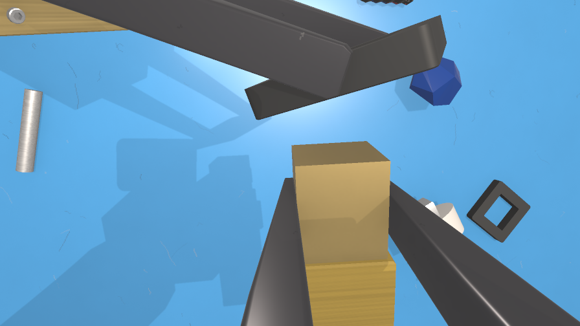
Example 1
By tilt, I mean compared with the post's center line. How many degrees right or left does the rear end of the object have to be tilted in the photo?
17° right.
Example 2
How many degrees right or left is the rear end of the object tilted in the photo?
17° left.
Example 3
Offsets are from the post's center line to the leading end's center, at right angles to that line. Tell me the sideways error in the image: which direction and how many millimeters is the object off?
Right, 6 mm
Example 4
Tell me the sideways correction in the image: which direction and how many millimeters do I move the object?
Left, 6 mm
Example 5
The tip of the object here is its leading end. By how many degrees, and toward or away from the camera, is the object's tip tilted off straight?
3 degrees, away from the camera.
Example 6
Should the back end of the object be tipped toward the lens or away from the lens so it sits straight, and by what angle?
Away from the lens, 3°
